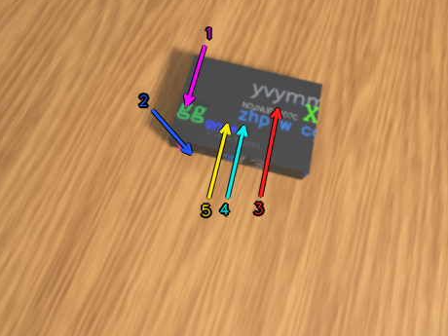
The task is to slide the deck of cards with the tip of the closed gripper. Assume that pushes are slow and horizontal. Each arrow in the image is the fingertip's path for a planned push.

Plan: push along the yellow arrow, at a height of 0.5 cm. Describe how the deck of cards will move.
It slides, and turns clockwise by about 10° (seen from above).

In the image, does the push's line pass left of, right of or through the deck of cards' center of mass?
Left of it

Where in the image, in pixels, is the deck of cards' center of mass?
[246, 115]

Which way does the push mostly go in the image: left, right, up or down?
up

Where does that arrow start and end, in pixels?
From [209, 197] to [227, 125]
